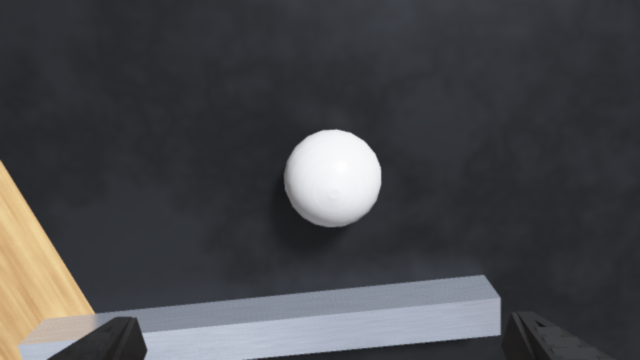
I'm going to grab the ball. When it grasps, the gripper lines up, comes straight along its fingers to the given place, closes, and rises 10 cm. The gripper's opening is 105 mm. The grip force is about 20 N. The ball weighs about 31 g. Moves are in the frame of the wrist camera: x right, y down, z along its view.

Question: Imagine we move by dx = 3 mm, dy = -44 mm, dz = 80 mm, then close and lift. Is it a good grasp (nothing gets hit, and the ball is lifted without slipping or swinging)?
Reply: Yes
